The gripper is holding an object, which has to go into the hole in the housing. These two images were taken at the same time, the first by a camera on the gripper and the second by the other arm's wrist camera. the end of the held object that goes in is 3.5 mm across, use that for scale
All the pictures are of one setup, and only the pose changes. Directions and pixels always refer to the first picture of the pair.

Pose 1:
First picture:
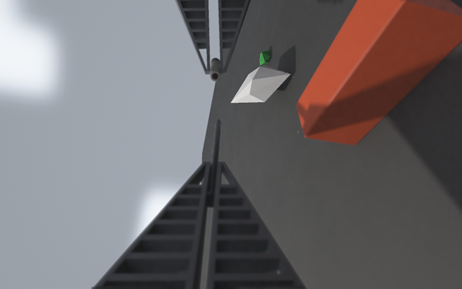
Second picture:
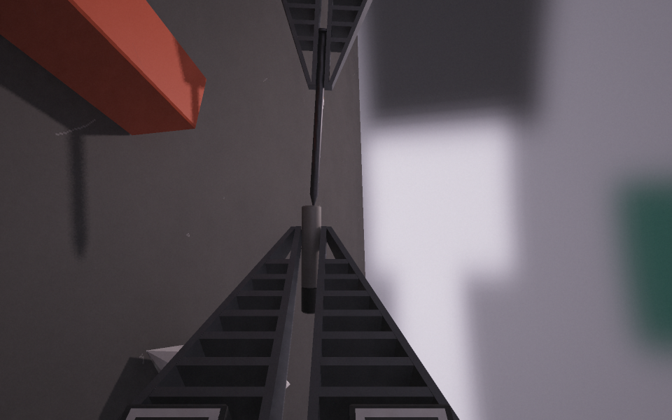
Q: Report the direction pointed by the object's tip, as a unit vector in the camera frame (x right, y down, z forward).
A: [0.00, -0.53, 0.84]

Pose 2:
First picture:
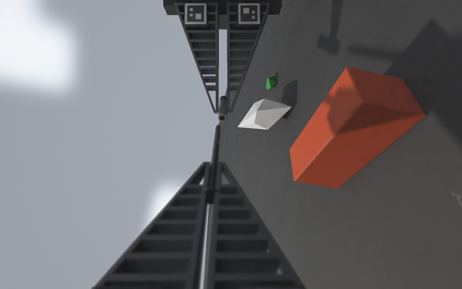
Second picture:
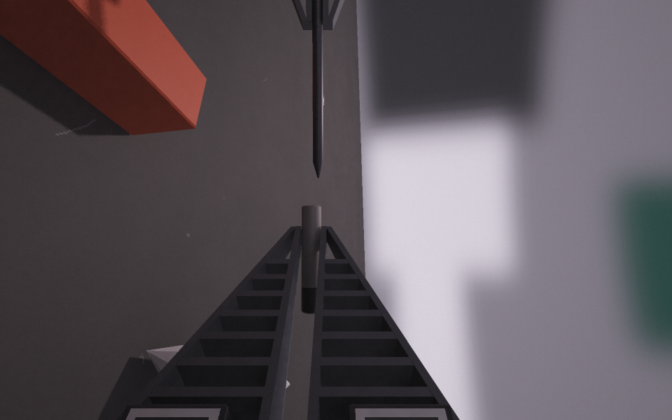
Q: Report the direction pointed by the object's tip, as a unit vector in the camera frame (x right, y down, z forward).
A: [0.00, -0.46, 0.89]

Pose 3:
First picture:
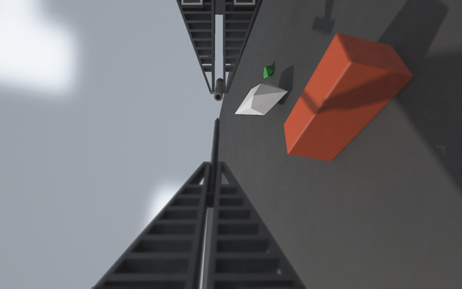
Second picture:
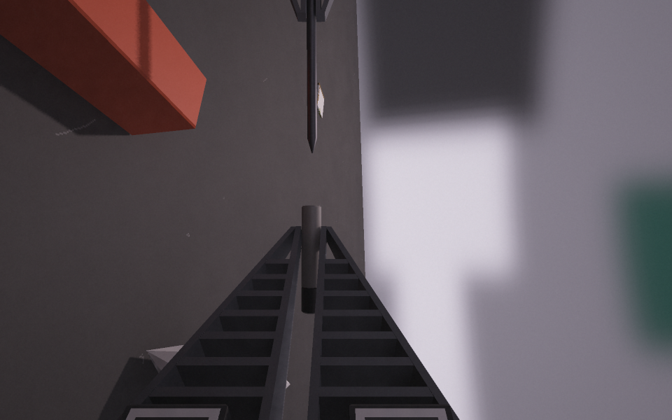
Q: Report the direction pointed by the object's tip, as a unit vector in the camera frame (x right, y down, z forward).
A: [-0.01, -0.54, 0.84]
